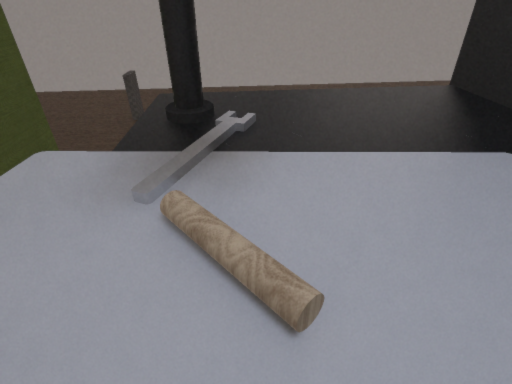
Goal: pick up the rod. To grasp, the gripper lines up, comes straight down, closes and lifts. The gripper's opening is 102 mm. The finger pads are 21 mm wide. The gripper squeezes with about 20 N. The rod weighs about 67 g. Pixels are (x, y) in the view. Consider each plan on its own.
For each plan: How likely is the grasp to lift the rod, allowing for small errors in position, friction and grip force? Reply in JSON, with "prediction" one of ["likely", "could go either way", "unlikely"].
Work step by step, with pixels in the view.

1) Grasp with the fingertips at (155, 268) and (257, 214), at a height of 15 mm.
Way in: clear.
The fingers overlap it by 14 mm from their tips.
Width at the pads: 29 mm
Once gripped, the pads press on it about 5° from head-on.
Weight: about 67 g
Center of mass: (227, 246), 16 mm horizontally from the middle of where it's gripped
The pads can hold that.
Answer: {"prediction": "likely"}

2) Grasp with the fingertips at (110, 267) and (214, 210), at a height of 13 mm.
Way in: clear.
The fingers overlap it by 15 mm from their tips.
Width at the pads: 29 mm
Once gripped, the pads press on it head-on.
Weight: about 67 g
Center of mass: (227, 246), 48 mm horizontally from the middle of where it's gripped
The pads can hold that.
Answer: {"prediction": "likely"}

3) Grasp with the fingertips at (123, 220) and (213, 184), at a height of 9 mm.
Way in: clear.
Between the pads: nothing. They close 2 mm to the side of it.
Answer: {"prediction": "unlikely"}

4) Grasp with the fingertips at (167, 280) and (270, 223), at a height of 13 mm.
Way in: clear.
The fingers overlap it by 16 mm from their tips.
Width at the pads: 29 mm
Once gripped, the pads press on it head-on.
Weight: about 67 g
Center of mass: (227, 246), 1 mm horizontally from the middle of where it's gripped
The pads can hold that.
Answer: {"prediction": "likely"}

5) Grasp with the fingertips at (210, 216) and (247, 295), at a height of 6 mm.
Way in: a finger hits the rod at (261, 270).
Answer: {"prediction": "unlikely"}
